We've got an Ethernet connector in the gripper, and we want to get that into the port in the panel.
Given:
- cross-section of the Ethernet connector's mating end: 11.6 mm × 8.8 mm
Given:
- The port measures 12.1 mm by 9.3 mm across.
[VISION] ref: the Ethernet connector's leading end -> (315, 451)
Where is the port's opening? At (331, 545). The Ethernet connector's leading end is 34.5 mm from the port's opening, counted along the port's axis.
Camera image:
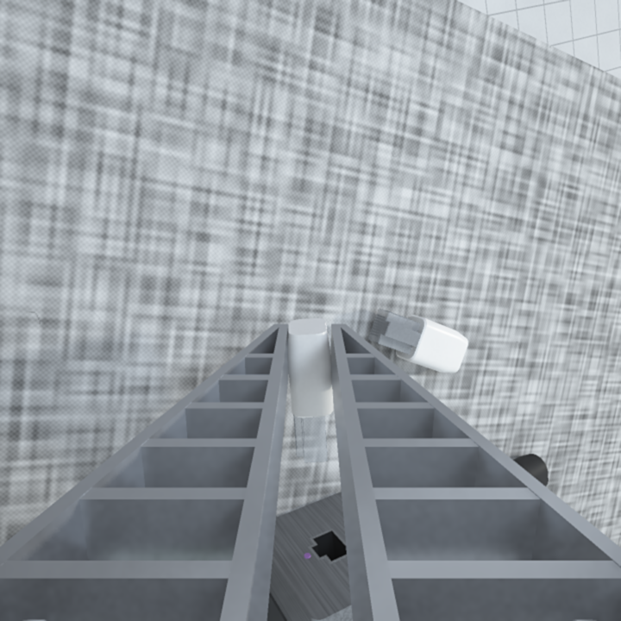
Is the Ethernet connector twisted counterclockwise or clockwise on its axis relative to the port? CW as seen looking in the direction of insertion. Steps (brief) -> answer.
Across its tip, its midline runs from (300, 452) to (330, 450)
Matched to the port, that would run from (302, 456) to (328, 447)
So it's rolled about 27° clockwise
Answer: Clockwise
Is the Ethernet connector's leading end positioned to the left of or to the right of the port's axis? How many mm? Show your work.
Tip at (315, 451), port at (331, 545)
Gap along the axis ≈ 34.5 mm
Pushed straight in, it lands at (325, 552)
Its miss has a component of 6.7 px left
Scale that way ≈ 3.22 px/mm
Offset = 6.7 / 3.22 = 2.1 mm
Answer: Left, 2.1 mm
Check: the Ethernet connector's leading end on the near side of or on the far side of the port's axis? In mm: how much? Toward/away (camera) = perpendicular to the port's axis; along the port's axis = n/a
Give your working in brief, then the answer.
Tip at (315, 451), port at (331, 545)
Gap along the axis ≈ 34.5 mm
Pushed straight in, it lands at (325, 552)
Its miss has a component of 6.3 px to the near side
Scale that way ≈ 2.23 px/mm
Offset = 6.3 / 2.23 = 2.8 mm
Answer: Near side, 2.8 mm
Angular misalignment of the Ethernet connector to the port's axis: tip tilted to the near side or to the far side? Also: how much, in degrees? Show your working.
Tip at (315, 451)
30 mm back along its center line: (309, 355)
If it were straight, that would be at (305, 354)
The difference has a component of 1.1 px to the near side
At about 1.17 px/mm, that's 1.1 / 1.17 = 0.9 mm
Its back end leans asin(0.9 / 30) = 2° that way, so its tip points to the far side
Answer: Far side, 2°
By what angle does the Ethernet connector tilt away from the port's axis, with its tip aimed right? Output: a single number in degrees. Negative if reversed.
-2
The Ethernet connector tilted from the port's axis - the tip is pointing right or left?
Left
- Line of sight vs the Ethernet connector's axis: 59°
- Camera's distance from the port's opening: 17.8 cm
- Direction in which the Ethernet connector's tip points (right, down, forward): [0.06, 0.96, 0.27]
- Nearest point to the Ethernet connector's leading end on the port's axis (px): (322, 446)
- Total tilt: 2°
